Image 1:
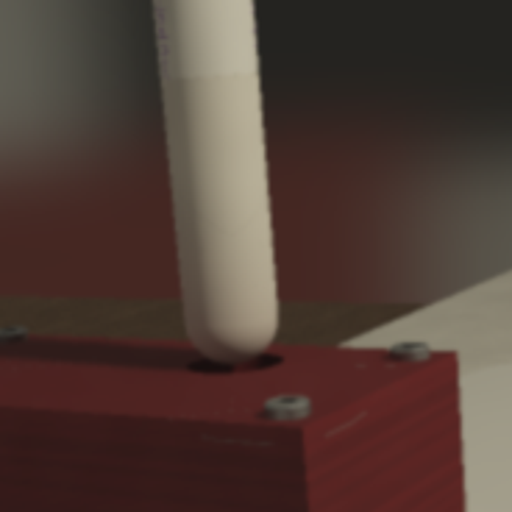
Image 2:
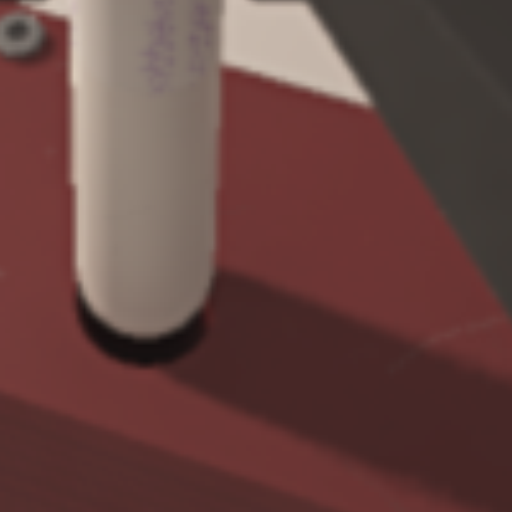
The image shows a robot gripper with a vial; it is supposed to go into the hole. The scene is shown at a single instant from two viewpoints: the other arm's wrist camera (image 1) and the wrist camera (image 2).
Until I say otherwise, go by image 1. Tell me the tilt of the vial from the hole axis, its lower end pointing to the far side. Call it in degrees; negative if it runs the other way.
0
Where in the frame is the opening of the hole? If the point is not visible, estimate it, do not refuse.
[235, 363]
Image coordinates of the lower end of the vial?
[235, 362]
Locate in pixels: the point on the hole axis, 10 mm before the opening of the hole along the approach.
[229, 300]
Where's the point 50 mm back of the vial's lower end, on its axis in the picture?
[205, 32]
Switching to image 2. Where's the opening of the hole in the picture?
[145, 300]
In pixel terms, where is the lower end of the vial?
[145, 299]
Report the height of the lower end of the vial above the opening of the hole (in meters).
0.0002 m
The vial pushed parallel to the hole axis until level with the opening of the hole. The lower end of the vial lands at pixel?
[145, 299]
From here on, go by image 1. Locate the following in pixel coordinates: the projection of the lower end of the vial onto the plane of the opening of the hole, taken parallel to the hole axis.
[235, 363]
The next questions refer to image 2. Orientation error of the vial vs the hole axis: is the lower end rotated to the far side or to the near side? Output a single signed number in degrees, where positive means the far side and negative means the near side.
0
